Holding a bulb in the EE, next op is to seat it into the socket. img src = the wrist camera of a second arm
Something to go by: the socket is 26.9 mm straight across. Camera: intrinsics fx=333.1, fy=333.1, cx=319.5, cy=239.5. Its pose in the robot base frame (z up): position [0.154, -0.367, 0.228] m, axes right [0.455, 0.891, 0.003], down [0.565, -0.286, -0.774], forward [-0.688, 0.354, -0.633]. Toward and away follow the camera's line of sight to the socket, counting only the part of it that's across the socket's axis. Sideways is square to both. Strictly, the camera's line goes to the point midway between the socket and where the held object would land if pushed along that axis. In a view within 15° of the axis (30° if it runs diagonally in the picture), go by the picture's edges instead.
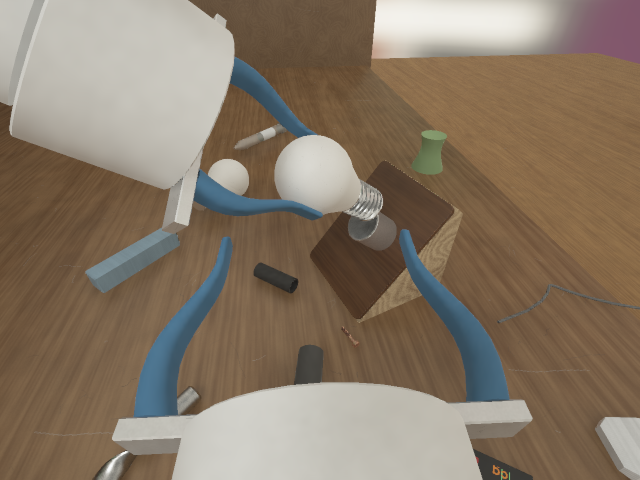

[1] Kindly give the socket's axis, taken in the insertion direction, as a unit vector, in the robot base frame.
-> [0.00, 0.75, -0.67]

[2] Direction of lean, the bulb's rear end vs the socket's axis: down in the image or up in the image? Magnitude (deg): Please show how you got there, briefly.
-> Leading end at x=369, y=205
50 mm back along its center line: x=321, y=180
If it were straight, that would be at x=325, y=176
The difference has a component of 5.7 px down in the image
At about 1.59 px/mm, that's 5.7 / 1.59 = 3.6 mm
Its rear end leans asin(3.6 / 50) = 4° that way, so its leading end points up in the image
So: down, 4°

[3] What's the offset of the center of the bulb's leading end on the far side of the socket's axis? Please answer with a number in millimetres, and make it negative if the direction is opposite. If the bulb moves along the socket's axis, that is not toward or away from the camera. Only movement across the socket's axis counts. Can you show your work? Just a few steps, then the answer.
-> Leading end at x=369, y=205, socket at x=362, y=222
Gap along the axis ≈ 14.7 mm
Pushed straight in, it lands at x=380, y=212
Its miss has a component of 9.6 px toward the camera
Scale that way ≈ 0.97 px/mm
Offset = 9.6 / 0.97 = 9.9 mm
So: -9.9

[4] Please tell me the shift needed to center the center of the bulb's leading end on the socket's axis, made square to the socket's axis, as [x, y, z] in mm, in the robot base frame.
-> [-7.8, -10.2, -11.4]

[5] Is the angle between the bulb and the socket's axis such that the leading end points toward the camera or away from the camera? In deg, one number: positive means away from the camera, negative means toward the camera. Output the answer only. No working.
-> -2

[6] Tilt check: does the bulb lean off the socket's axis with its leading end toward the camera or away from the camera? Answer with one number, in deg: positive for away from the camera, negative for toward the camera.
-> -2

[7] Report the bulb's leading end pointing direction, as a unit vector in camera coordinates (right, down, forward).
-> [0.72, 0.26, 0.65]

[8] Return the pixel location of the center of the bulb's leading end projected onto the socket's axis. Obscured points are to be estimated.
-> x=351, y=216
